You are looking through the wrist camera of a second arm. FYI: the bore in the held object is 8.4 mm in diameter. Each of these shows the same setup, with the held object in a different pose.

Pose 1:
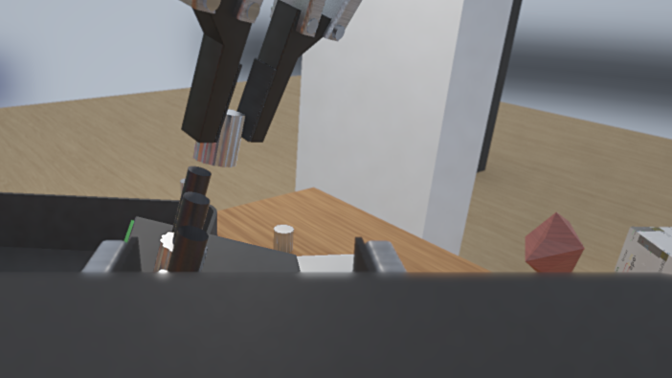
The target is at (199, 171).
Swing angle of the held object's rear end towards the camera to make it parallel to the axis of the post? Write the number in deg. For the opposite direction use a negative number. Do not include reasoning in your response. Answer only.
6
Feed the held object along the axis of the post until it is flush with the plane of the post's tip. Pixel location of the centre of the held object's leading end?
(211, 170)

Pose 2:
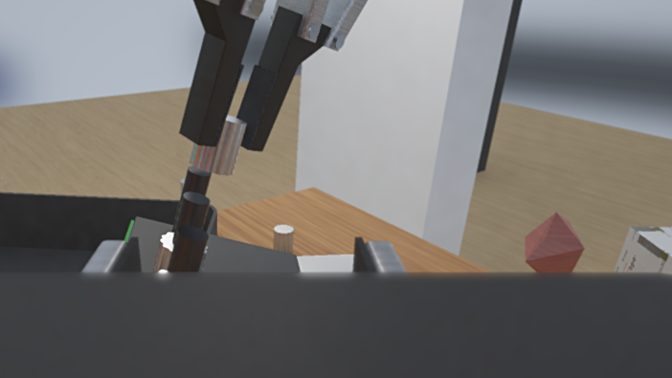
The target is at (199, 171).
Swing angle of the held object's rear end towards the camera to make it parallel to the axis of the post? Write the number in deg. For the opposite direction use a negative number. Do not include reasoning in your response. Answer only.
6
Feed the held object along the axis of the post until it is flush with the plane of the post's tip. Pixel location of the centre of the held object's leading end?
(208, 176)

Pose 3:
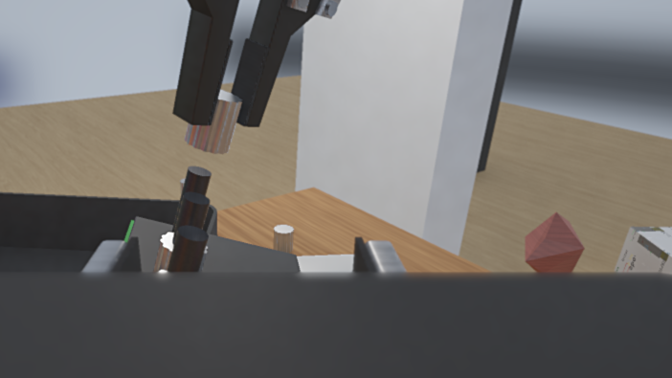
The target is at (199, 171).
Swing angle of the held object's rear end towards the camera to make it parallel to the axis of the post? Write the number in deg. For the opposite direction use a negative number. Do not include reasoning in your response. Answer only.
0
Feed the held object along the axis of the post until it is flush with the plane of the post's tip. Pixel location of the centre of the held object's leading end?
(199, 171)

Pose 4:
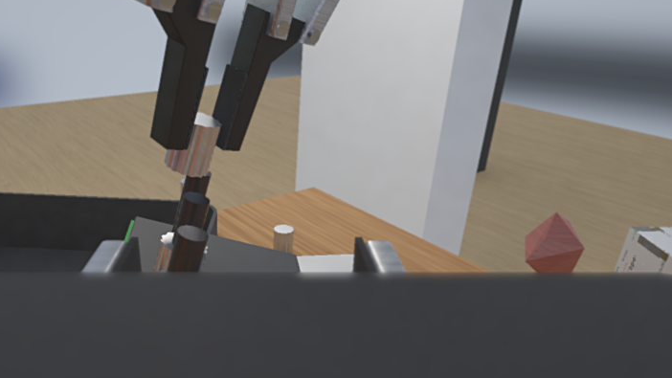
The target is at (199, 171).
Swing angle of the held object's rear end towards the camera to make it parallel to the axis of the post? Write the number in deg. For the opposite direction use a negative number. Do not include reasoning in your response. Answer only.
-1
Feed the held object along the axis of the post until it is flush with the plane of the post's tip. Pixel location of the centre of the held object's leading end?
(185, 168)

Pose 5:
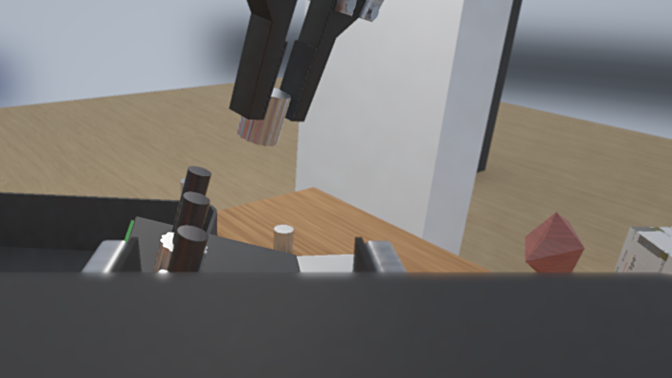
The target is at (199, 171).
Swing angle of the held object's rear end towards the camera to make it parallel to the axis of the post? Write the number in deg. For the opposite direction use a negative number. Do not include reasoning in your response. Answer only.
-2
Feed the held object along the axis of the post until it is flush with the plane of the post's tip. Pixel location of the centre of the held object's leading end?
(247, 169)

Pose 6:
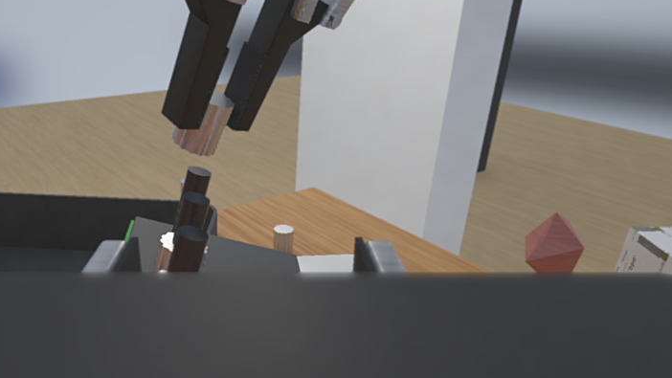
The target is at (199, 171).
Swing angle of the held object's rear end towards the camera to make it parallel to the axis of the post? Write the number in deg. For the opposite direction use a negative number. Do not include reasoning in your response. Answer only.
-6
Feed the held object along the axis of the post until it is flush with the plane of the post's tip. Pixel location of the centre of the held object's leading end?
(187, 169)

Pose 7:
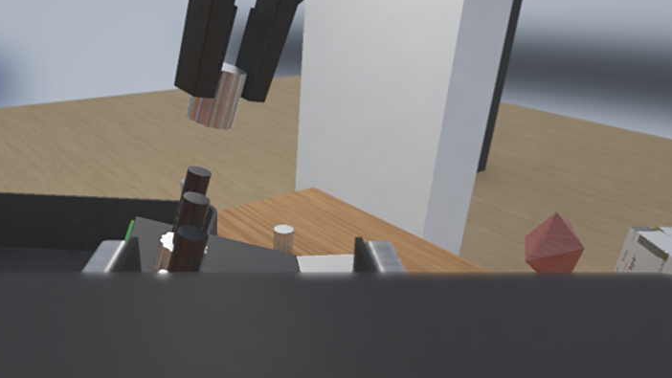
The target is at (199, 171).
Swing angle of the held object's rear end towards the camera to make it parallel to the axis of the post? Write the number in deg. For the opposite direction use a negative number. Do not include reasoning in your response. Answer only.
0
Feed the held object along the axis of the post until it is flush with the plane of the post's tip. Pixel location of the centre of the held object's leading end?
(195, 174)

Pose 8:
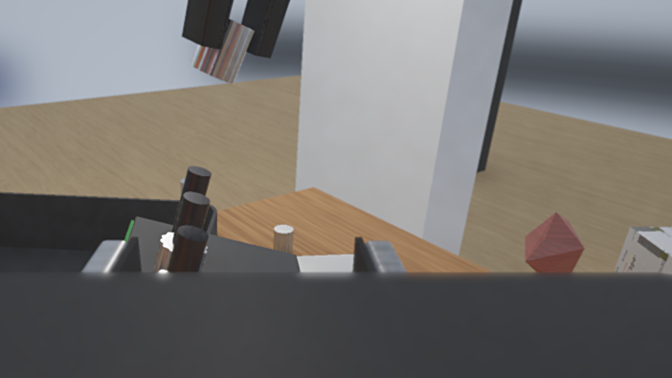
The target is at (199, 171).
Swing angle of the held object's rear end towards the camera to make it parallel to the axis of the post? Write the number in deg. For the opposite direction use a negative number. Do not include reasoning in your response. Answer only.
5
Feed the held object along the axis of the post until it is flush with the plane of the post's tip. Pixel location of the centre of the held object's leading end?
(189, 163)
